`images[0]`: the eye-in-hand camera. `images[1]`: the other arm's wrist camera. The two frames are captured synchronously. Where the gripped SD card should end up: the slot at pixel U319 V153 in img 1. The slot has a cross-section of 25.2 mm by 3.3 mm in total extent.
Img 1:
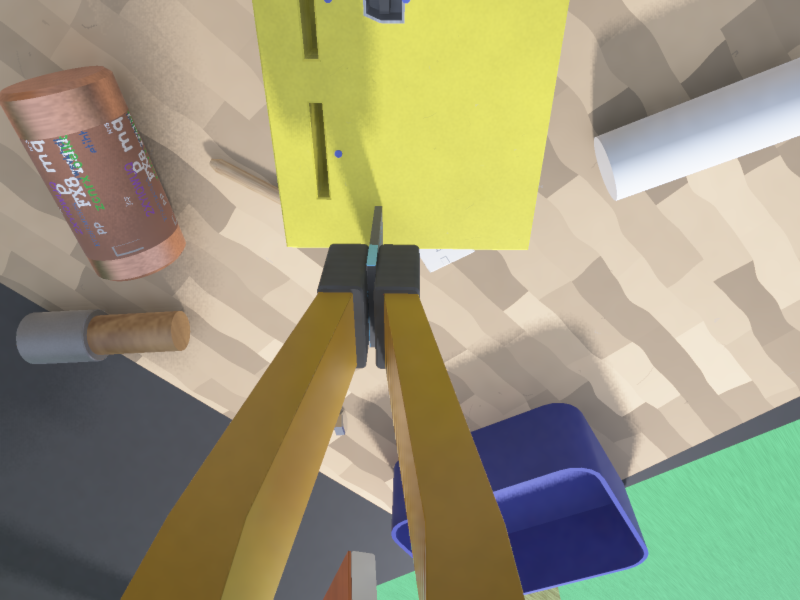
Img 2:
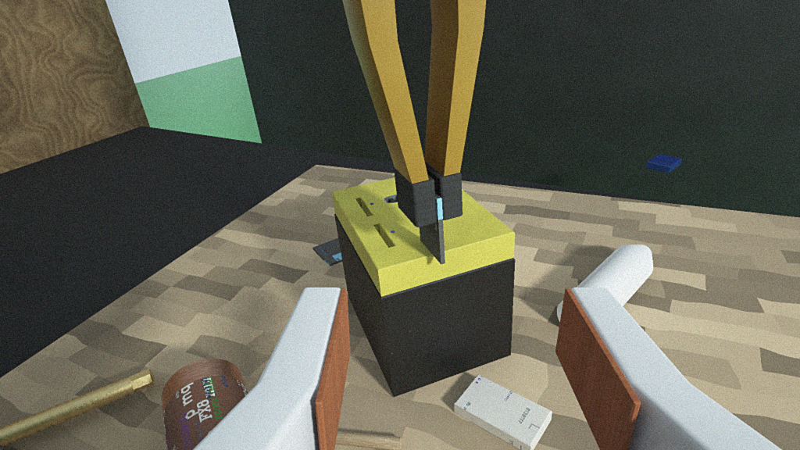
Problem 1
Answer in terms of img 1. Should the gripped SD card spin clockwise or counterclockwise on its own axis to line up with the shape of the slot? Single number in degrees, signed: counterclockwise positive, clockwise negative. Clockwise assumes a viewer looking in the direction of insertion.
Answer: 0.0
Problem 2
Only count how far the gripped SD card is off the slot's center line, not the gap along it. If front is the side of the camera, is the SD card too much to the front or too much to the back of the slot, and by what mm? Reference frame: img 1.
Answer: Too much to the back, 22.1 mm.
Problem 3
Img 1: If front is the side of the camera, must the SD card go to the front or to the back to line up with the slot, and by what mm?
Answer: To the front, 22.1 mm.
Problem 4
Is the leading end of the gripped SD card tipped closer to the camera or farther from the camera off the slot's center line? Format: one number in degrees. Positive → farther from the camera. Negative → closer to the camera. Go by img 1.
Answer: 1.5
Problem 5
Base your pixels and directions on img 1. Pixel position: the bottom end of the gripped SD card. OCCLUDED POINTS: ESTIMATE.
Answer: (379,244)
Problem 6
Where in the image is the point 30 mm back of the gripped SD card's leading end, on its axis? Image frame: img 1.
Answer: (373,304)
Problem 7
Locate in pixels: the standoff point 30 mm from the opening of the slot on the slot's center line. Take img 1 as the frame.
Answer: (299,204)
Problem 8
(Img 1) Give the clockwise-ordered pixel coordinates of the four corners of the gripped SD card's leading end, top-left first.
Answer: (374,205), (382,205), (383,279), (376,279)
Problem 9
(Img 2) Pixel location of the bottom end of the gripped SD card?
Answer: (432,251)
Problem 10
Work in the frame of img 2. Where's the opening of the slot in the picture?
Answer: (383,234)
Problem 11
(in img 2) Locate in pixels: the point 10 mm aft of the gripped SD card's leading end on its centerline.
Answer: (430,232)
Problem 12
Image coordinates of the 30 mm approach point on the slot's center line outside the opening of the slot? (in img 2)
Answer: (377,179)
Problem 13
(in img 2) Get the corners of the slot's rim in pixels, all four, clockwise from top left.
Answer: (373,224), (378,222), (395,245), (388,247)
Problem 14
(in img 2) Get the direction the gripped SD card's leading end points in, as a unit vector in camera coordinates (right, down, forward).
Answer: [0.09, 0.88, 0.46]
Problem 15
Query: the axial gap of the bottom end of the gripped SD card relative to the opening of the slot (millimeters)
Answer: 0.5 mm
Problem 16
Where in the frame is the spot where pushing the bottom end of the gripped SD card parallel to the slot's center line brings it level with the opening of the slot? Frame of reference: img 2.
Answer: (432,252)
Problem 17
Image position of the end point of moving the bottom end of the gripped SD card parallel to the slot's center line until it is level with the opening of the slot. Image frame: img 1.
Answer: (379,243)
